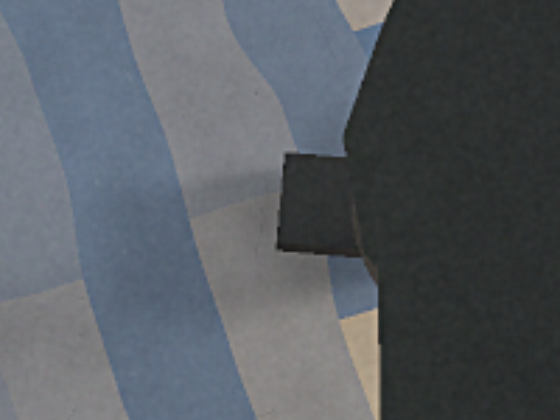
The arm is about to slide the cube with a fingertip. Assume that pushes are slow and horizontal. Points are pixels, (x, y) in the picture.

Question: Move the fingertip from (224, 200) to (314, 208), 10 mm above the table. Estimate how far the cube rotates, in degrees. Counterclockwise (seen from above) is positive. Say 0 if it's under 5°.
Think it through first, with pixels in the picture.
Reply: In the picture, it goes mostly right.
The center of mass is at (323, 206).
The push's line passes through the center of mass.
Pushing right, through the center of mass, slides it with almost no turn.
Answer: 0
